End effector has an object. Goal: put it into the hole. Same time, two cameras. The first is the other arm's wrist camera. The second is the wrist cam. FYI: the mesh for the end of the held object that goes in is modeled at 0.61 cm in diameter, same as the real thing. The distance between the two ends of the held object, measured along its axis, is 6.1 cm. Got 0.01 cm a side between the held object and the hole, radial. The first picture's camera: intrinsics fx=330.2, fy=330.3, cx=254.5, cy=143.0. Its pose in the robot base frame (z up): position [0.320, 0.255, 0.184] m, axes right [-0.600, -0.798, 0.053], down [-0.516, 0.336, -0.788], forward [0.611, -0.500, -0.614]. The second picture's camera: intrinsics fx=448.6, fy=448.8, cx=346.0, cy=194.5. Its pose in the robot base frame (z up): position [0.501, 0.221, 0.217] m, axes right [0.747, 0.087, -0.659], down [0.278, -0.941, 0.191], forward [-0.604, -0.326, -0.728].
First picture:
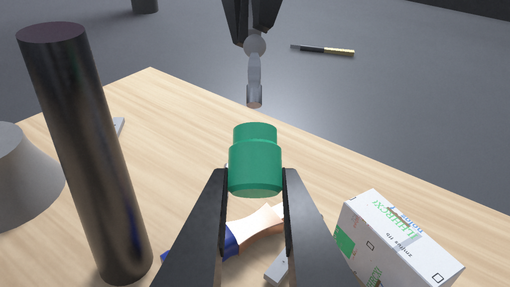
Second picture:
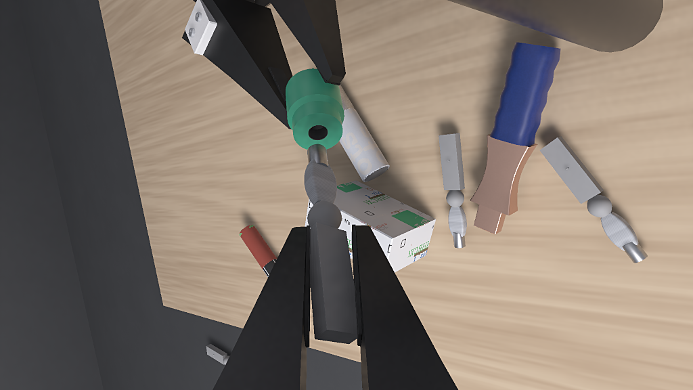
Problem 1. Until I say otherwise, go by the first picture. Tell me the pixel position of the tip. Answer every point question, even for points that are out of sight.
(254, 105)

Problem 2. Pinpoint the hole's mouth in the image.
(255, 130)

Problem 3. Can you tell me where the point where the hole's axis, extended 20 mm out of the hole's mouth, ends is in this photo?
(255, 84)

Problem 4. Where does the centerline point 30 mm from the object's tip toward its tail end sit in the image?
(254, 40)

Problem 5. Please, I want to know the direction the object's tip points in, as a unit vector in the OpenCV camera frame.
[-0.01, 0.94, -0.34]

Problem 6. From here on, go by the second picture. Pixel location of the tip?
(316, 150)

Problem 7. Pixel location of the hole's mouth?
(318, 132)

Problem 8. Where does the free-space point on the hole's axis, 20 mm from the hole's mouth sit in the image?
(323, 176)

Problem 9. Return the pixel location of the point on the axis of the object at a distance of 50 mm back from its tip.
(333, 293)

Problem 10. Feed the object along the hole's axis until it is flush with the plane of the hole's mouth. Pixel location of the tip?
(314, 130)

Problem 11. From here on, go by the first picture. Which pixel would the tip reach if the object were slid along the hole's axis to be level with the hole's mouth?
(254, 129)

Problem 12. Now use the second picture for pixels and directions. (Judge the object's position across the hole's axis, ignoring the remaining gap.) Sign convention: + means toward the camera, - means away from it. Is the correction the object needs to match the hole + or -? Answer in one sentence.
The correction is -.

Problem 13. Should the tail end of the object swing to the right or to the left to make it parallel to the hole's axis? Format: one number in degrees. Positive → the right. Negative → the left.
0

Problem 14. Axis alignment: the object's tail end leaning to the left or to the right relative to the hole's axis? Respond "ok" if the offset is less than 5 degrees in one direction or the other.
ok

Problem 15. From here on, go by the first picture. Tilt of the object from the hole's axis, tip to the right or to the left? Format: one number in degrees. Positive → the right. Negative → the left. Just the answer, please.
-1
